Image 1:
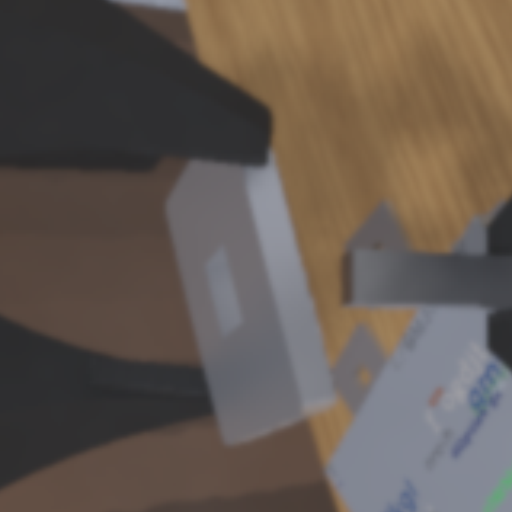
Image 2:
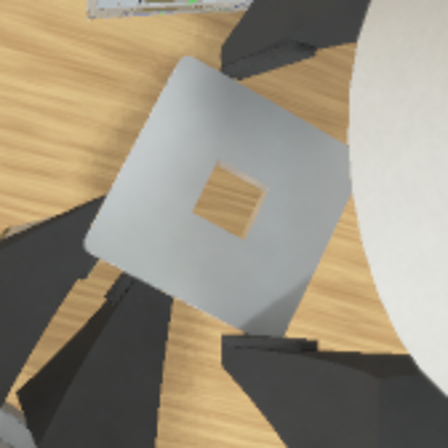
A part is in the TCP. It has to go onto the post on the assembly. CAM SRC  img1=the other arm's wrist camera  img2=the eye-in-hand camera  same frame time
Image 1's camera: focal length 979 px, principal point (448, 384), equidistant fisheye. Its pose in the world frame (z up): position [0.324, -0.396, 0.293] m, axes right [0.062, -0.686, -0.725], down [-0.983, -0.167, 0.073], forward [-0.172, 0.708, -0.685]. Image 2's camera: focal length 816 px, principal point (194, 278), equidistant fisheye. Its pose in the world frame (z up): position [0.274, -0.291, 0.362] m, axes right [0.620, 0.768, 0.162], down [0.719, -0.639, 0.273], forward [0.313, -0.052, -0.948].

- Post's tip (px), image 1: (347, 278)
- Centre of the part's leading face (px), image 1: (254, 286)
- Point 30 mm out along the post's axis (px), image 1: (117, 273)
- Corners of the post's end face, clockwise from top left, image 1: (340, 255), (353, 248), (353, 302), (340, 307)
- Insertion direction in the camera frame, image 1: [0.94, 0.00, 0.34]
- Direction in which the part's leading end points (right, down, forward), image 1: [0.85, -0.22, 0.47]
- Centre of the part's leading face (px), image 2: (225, 202)
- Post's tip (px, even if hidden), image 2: (186, 230)
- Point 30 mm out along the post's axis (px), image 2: (272, 218)
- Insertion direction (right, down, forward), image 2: [-0.46, 0.01, 0.89]
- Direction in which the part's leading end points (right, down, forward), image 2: [-0.20, 0.01, 0.98]
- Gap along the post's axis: 12 mm
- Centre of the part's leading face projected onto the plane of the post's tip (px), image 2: (195, 207)
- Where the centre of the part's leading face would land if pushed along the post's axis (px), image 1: (338, 288)

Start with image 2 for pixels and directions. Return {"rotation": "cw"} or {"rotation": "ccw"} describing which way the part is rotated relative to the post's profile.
{"rotation": "ccw"}

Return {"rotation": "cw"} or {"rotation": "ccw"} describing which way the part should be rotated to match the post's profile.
{"rotation": "cw"}

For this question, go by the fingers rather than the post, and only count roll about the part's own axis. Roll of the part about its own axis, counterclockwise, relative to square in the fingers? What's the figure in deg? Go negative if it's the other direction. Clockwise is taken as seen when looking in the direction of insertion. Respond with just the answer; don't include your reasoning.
-27

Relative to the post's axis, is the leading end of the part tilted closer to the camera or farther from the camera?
Farther

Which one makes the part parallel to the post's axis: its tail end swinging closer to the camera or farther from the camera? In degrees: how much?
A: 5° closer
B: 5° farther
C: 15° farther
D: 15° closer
C

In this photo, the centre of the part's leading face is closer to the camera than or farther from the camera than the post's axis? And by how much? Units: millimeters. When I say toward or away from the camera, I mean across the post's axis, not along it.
3 mm farther

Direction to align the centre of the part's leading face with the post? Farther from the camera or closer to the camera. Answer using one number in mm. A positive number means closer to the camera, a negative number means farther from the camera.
3

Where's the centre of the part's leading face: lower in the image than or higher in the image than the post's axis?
Higher

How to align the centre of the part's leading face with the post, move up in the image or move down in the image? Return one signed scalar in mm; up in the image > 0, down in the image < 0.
-4

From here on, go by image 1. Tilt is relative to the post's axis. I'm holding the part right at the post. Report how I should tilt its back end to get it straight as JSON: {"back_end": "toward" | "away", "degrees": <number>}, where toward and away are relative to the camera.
{"back_end": "away", "degrees": 10}

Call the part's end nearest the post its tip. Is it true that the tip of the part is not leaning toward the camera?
Yes
